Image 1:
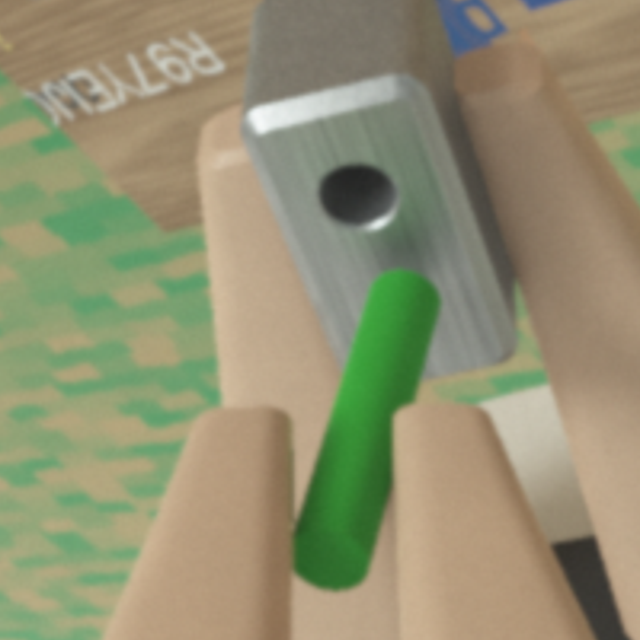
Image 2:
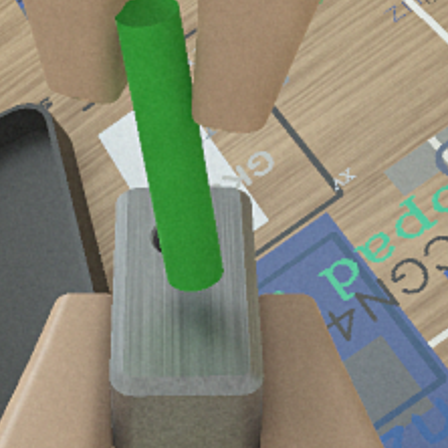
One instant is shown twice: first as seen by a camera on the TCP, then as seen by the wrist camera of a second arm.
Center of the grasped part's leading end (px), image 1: [405, 299]
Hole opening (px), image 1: [357, 197]
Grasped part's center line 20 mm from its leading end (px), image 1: [357, 461]
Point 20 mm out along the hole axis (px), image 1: [350, 365]
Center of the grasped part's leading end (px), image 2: [195, 273]
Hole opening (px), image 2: [181, 236]
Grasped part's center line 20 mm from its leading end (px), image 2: [165, 109]
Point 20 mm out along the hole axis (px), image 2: [181, 89]
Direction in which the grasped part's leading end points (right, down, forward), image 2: [0.15, 0.80, 0.59]
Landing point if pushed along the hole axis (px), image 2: [195, 293]
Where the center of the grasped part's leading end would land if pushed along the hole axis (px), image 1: [405, 275]
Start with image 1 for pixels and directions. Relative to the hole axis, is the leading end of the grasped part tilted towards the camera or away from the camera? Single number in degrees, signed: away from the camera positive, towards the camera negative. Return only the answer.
2.6
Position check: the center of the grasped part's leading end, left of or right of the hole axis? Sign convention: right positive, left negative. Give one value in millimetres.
4.0
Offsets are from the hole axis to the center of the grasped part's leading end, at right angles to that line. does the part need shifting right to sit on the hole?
no
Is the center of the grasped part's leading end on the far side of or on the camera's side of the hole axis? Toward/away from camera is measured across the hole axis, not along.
Far side
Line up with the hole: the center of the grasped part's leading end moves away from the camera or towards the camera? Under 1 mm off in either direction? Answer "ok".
Towards
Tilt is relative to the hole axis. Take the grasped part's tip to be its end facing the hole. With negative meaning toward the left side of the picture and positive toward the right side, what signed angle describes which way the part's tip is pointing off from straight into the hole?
+9.6°
